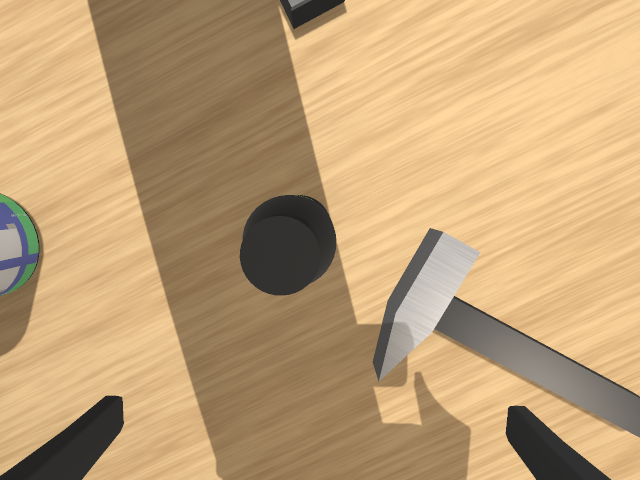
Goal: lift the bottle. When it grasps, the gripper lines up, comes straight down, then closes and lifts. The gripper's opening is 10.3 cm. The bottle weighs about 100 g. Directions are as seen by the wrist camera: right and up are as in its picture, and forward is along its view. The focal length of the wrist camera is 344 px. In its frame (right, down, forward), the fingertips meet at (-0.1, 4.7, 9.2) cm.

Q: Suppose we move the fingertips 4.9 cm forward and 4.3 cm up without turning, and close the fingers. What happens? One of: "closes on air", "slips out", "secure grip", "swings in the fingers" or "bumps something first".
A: secure grip
